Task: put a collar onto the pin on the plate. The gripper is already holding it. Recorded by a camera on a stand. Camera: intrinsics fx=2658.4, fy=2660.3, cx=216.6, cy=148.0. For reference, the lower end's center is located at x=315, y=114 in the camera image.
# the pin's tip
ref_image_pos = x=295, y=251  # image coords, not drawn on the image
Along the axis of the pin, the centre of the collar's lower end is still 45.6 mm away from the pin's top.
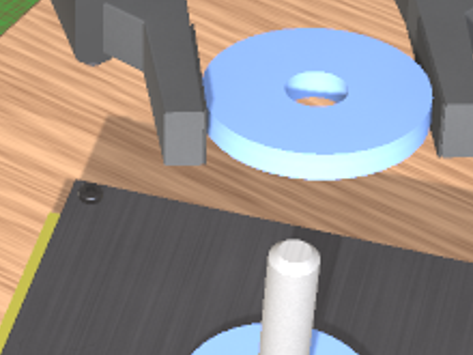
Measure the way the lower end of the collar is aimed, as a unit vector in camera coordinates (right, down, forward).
[-0.02, 0.83, 0.56]
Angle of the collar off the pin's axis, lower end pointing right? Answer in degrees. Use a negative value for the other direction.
3
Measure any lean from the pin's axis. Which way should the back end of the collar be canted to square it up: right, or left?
It should be canted right.
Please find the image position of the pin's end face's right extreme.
x=311, y=253
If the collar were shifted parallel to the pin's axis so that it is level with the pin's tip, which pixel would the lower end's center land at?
x=297, y=271
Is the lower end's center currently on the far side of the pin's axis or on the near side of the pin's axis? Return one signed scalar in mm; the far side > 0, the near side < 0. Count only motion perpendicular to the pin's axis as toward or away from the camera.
-6.2
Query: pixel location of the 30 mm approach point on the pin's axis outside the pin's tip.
x=306, y=150
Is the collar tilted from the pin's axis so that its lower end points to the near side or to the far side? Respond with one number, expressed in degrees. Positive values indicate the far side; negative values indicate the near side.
-7
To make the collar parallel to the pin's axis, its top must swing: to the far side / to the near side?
Near side
